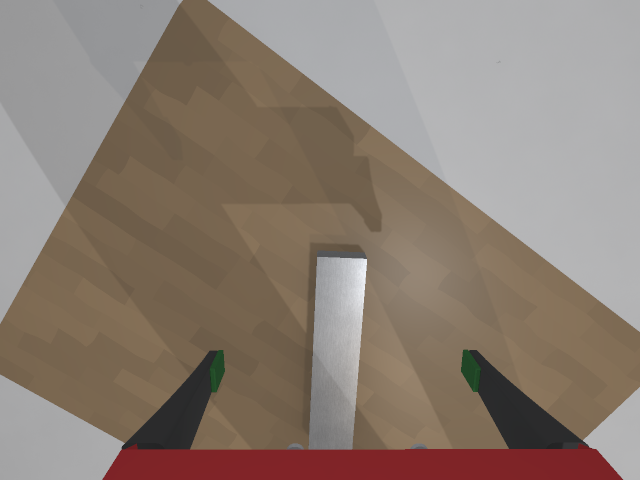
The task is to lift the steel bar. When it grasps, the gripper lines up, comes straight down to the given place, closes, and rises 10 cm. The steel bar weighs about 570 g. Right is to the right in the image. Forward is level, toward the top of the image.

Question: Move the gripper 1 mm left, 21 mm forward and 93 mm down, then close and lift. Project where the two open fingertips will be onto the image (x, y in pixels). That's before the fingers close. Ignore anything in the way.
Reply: [254, 255] and [414, 254]

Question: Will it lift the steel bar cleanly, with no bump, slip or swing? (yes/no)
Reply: no
